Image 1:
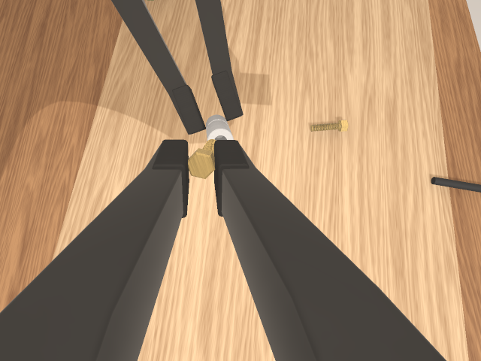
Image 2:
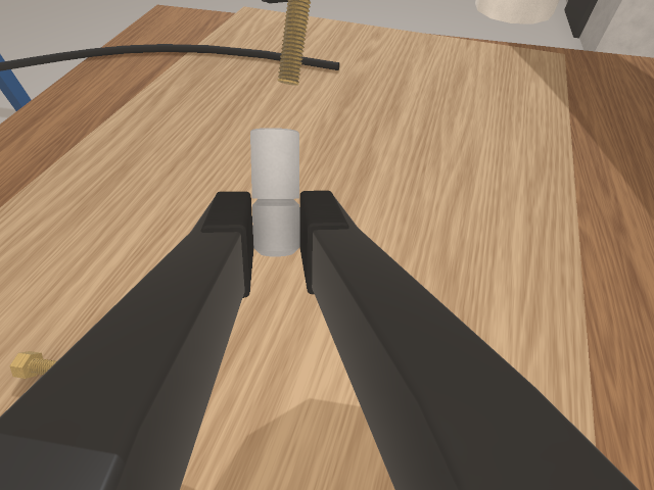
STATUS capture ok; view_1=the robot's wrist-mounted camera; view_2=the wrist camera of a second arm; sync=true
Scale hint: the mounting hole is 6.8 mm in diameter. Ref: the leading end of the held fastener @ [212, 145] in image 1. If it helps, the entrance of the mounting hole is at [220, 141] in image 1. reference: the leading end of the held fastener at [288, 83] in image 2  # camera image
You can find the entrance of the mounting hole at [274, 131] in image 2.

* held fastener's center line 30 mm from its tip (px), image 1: [200, 165]
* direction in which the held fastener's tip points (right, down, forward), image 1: [0.03, -0.36, 0.93]
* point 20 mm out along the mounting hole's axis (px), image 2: [273, 55]
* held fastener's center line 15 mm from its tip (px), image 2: [296, 21]
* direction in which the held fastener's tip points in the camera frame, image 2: [-0.17, 0.95, 0.25]
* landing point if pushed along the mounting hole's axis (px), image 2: [288, 129]
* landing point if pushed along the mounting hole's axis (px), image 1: [211, 137]
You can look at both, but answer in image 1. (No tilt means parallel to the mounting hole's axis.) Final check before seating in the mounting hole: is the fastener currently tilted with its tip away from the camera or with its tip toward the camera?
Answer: It is tilted with its tip 5° away from the camera.
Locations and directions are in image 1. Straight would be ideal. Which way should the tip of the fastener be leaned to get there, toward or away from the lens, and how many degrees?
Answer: Toward the lens, 5°
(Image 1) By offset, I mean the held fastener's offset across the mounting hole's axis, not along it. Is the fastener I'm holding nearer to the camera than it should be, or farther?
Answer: It's nearer than it should be.
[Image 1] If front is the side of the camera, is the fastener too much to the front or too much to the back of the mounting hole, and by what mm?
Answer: Too much to the front, 3 mm.
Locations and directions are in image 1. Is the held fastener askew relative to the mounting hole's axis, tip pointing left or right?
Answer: right
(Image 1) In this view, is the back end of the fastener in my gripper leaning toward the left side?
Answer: Yes
